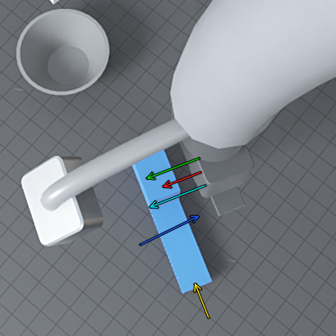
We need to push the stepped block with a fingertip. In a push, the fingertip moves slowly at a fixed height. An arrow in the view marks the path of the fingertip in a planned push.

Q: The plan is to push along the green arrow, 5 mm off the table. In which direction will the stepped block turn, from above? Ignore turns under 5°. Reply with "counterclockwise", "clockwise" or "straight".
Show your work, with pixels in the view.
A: The push goes from [199, 158] to [147, 178].
In the view, it goes mostly left.
The center of mass is at [161, 194].
The push's line passes above the center of mass.
Pushing left, above the center of mass, turns it counterclockwise.
Answer: counterclockwise
